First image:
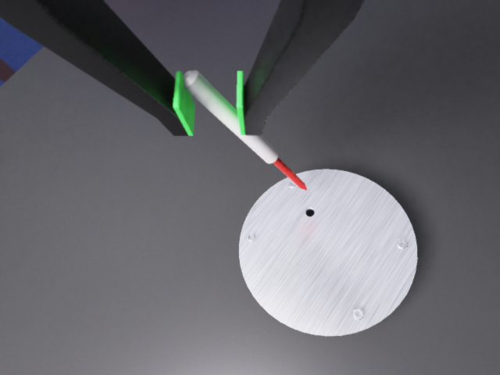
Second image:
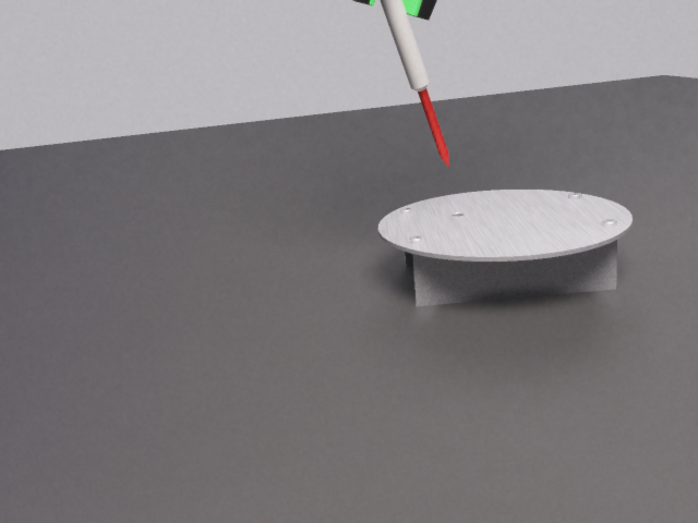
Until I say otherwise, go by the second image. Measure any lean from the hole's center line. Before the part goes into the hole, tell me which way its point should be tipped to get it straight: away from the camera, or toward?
Toward

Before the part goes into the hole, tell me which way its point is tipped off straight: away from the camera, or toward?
Away

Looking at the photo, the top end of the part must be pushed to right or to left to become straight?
right

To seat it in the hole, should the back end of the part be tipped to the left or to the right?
right

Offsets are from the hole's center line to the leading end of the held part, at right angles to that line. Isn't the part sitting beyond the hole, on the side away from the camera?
Yes

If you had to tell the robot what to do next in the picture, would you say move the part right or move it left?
I'd say move it right.

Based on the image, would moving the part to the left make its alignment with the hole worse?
Yes
